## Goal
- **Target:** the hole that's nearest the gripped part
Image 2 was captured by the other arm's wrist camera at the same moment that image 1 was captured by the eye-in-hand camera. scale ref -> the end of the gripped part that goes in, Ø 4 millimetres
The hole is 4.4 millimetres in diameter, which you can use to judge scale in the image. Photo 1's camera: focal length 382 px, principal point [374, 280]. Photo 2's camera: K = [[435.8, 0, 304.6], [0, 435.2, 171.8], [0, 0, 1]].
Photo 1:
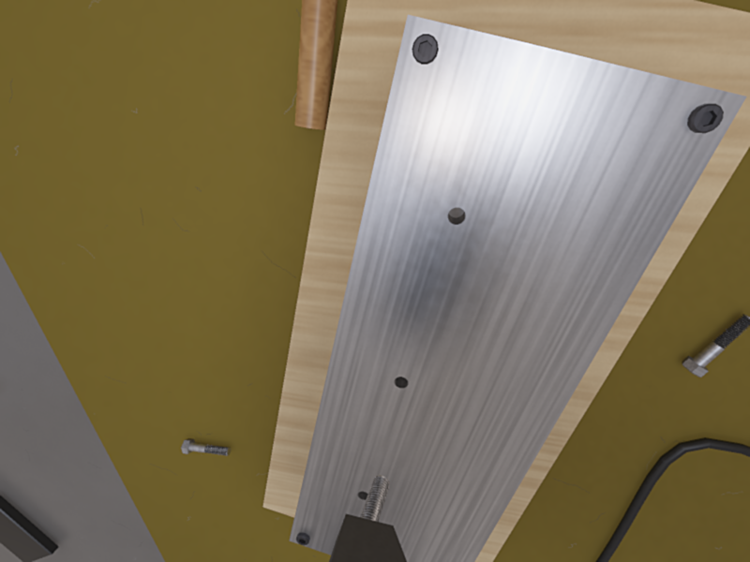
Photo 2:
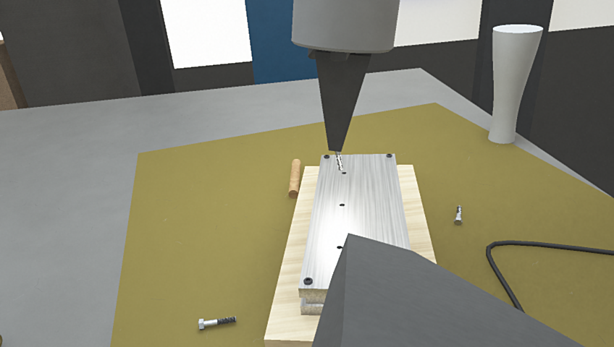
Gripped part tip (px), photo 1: [381, 481]
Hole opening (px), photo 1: [401, 382]
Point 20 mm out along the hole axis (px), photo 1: [392, 430]
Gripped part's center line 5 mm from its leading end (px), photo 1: [375, 499]
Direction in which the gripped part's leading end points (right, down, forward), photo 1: [0.27, -0.29, 0.92]
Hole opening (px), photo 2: [342, 205]
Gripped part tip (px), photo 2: [340, 169]
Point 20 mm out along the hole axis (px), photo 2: [341, 182]
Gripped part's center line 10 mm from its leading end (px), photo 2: [338, 157]
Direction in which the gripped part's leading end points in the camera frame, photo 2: [0.18, 0.90, 0.39]
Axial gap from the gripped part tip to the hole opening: 33 mm
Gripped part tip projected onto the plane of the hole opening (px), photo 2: [341, 207]
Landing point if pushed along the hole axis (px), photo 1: [398, 390]
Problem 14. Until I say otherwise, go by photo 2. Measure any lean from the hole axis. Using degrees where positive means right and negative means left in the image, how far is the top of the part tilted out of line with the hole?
-7°
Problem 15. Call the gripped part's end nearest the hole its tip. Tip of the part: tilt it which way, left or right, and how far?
7° to the left
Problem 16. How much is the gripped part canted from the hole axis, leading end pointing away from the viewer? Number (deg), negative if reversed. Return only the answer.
-4
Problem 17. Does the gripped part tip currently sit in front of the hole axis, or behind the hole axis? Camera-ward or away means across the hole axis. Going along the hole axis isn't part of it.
In front
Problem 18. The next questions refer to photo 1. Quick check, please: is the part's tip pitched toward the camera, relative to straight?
No
